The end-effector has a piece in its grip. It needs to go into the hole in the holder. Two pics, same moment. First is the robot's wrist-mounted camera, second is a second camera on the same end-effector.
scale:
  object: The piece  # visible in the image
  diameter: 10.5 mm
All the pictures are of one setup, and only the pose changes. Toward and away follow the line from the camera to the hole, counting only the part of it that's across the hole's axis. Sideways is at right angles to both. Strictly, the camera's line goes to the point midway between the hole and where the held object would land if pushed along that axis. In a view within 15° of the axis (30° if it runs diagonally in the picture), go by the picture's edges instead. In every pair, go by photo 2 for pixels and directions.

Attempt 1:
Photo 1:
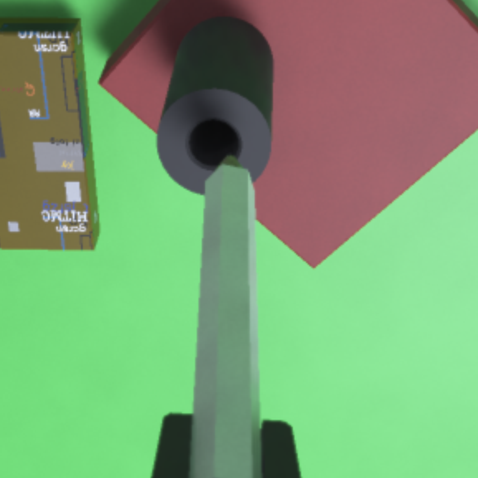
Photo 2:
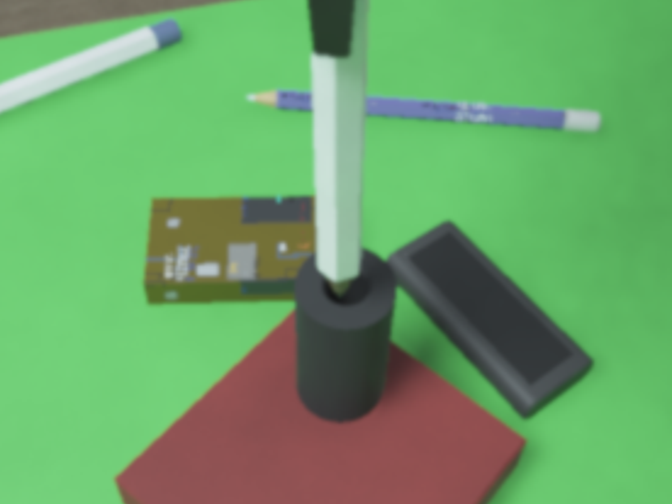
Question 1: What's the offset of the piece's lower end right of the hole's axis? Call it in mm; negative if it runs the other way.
-1
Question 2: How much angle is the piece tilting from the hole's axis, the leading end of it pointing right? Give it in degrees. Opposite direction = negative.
+2
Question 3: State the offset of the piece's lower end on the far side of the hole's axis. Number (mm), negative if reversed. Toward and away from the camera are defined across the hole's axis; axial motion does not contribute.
-4
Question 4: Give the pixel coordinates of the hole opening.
[346, 285]
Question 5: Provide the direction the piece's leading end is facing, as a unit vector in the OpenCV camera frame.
[-0.01, 0.61, 0.79]

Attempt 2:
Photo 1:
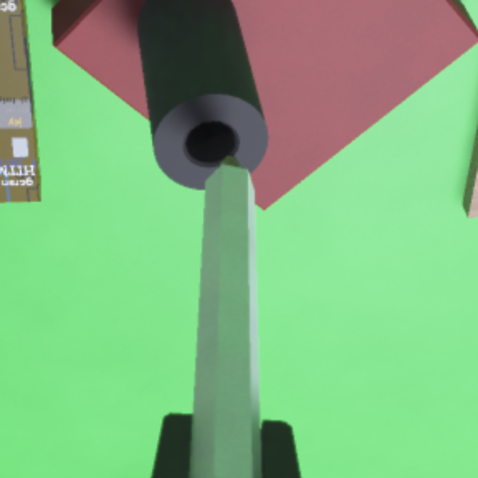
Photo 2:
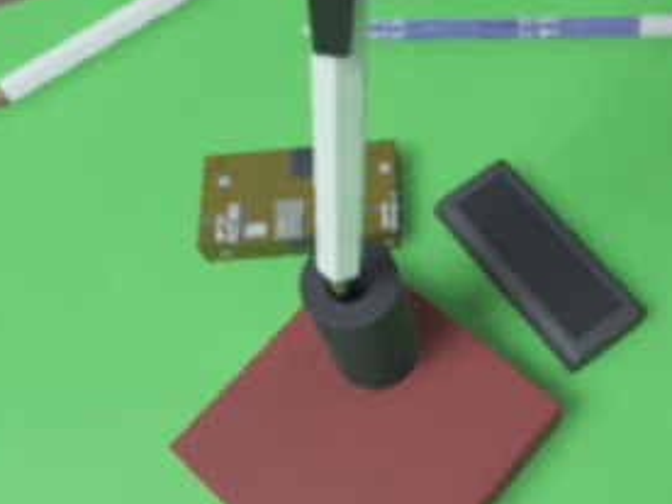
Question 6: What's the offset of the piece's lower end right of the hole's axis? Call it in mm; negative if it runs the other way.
-3
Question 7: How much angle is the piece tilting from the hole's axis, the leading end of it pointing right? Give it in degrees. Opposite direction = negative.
-13
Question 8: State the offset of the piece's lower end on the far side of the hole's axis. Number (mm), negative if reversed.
-3
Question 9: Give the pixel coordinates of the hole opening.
[348, 280]
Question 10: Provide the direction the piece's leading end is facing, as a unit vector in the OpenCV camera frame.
[-0.01, 0.61, 0.79]

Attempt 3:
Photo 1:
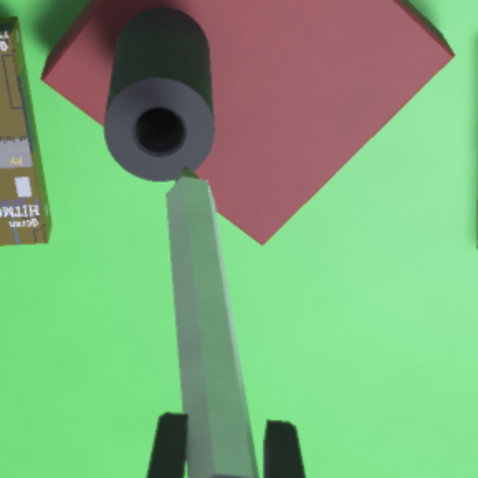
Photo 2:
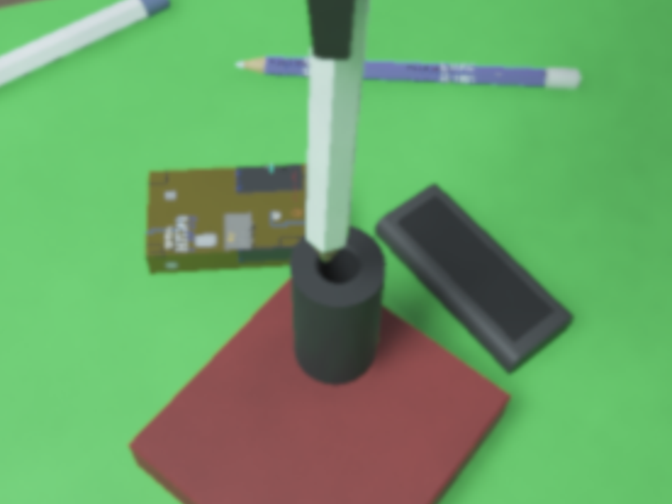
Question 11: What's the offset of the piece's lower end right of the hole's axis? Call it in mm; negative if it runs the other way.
-3
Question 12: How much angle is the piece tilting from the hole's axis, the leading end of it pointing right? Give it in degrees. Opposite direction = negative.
-1
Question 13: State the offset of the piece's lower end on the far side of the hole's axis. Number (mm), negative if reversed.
-6
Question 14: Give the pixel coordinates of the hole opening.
[338, 263]
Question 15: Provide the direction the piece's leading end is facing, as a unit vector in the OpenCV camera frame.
[-0.05, 0.53, 0.84]

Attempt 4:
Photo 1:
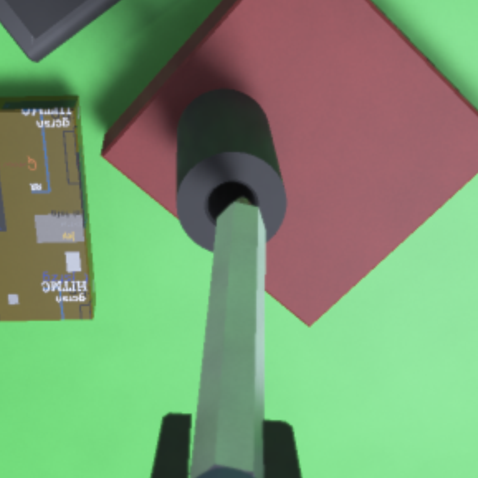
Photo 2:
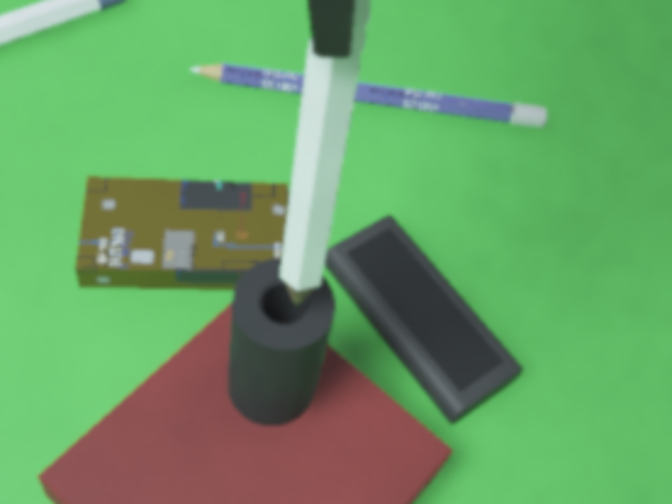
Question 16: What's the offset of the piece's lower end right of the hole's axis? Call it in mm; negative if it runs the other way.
+3
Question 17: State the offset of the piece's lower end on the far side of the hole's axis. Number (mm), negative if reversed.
-2
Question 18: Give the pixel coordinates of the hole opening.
[284, 302]
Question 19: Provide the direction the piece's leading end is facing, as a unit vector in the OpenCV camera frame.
[-0.13, 0.63, 0.77]

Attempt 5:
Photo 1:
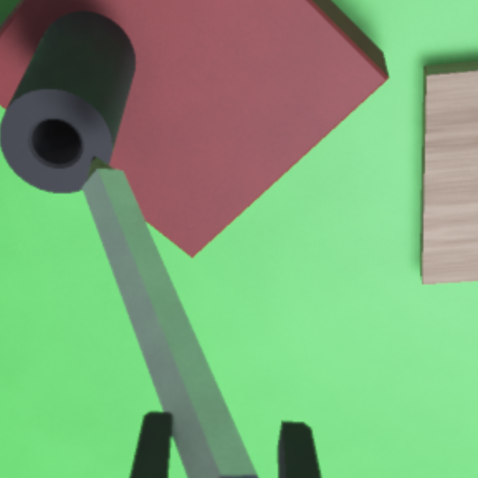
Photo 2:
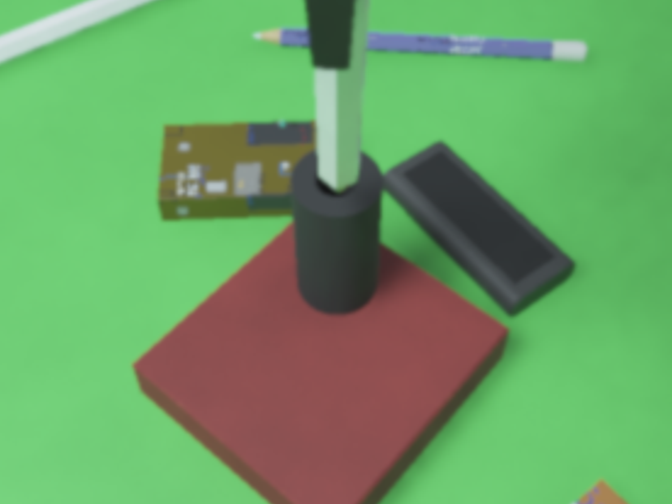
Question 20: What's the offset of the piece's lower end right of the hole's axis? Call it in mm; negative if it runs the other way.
+1
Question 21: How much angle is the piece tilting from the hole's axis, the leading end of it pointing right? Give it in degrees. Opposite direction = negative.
0
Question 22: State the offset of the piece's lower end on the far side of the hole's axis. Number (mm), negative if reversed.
-10
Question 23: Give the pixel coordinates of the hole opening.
[337, 179]
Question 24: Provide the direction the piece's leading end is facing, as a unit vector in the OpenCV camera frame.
[-0.02, 0.35, 0.94]

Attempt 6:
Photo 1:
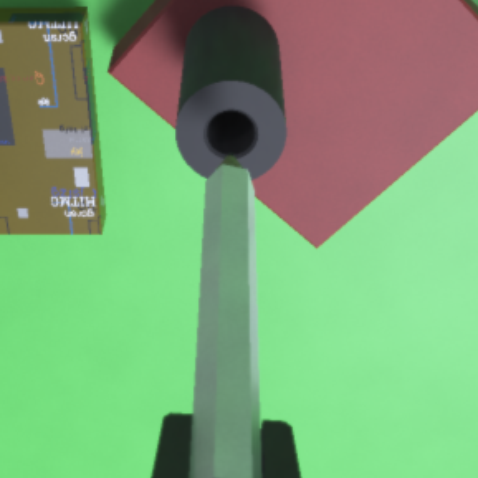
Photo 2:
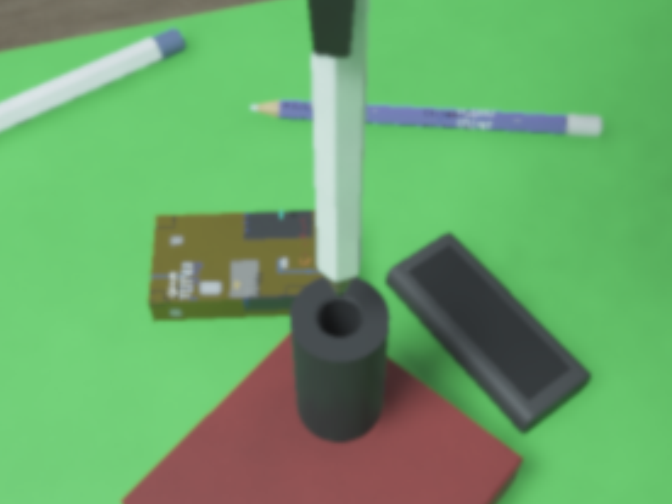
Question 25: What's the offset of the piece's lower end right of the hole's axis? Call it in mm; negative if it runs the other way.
0
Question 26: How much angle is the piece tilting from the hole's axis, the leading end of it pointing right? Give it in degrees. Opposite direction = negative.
0
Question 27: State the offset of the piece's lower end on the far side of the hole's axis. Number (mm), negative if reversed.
0
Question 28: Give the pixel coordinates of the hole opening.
[339, 316]
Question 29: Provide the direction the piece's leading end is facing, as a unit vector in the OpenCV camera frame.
[-0.01, 0.61, 0.79]
